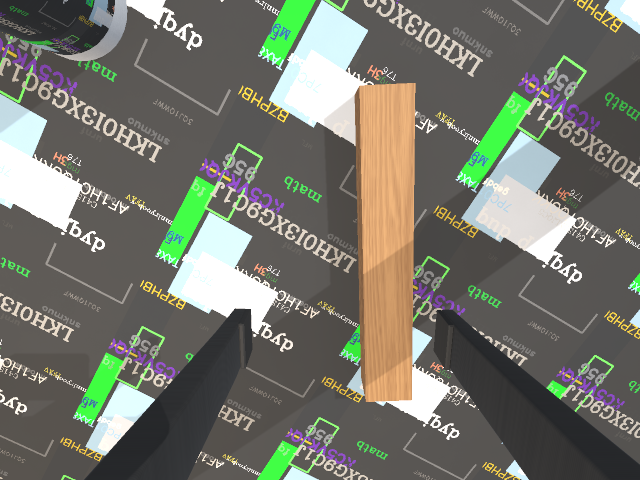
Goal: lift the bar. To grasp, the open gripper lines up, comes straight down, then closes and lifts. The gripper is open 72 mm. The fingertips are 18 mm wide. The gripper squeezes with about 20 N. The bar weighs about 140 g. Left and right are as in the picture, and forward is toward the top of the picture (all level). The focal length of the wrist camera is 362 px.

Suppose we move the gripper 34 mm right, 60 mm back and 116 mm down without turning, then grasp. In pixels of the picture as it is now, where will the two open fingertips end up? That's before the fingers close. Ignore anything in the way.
(329, 332) and (426, 333)

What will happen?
It's held firmly, and lifts cleanly.

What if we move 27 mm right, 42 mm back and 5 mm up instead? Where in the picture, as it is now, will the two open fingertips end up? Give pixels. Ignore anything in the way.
(320, 430) and (498, 431)

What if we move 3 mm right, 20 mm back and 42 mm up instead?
(238, 456) and (485, 457)

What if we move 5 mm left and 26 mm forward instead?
(236, 264) and (426, 265)
